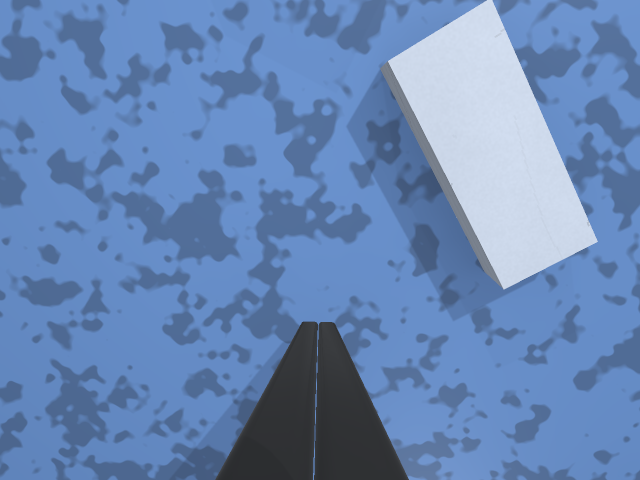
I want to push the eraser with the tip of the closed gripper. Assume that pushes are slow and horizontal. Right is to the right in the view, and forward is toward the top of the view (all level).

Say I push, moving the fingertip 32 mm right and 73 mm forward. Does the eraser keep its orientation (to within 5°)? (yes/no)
no

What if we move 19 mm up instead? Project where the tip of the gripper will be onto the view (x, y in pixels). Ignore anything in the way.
(316, 375)

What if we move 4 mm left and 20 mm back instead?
(303, 402)

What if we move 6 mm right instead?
(341, 335)
